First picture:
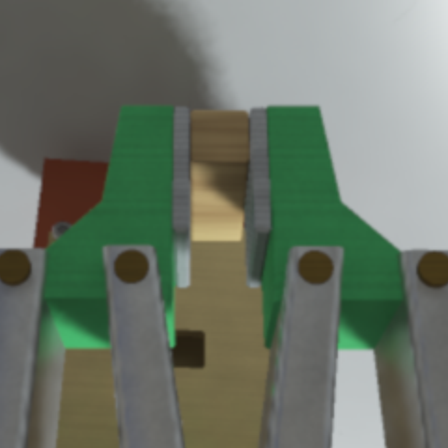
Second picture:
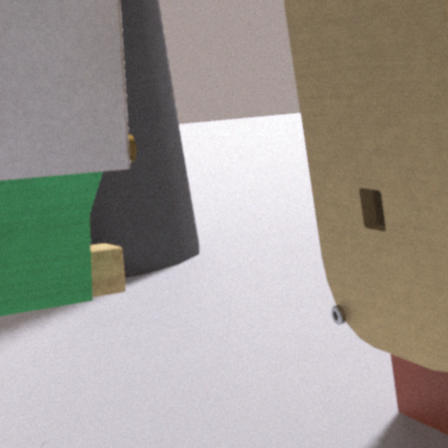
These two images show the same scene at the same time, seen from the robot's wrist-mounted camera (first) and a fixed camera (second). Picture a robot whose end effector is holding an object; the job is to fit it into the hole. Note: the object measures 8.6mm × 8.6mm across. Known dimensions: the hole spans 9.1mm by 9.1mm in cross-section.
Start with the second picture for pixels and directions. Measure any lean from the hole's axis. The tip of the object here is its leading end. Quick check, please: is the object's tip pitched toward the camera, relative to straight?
No
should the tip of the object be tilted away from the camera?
no
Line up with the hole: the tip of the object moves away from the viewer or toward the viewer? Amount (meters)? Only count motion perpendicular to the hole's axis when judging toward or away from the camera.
0.000 m
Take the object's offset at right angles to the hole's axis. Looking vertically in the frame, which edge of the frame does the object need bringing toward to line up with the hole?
The bottom edge
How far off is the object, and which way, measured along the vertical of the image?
1 mm toward the top
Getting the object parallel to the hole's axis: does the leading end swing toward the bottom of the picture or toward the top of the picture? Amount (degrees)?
up, 5 deg
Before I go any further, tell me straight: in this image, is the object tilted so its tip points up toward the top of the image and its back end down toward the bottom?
No
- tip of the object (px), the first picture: (215, 218)
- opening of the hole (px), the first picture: (184, 348)
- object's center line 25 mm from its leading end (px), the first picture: (219, 145)
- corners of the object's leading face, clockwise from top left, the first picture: (190, 195), (240, 195), (241, 241), (190, 241)
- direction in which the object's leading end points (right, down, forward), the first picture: [0.02, 0.47, 0.88]
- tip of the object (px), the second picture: (115, 267)
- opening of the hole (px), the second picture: (372, 209)
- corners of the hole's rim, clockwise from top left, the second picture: (358, 187), (380, 190), (386, 232), (364, 227)
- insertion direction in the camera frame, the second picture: [0.84, -0.22, 0.49]
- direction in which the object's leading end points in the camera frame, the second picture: [0.80, -0.12, 0.59]
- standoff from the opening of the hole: 0.057 m
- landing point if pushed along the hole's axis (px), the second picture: (371, 204)
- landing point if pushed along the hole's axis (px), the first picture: (184, 353)
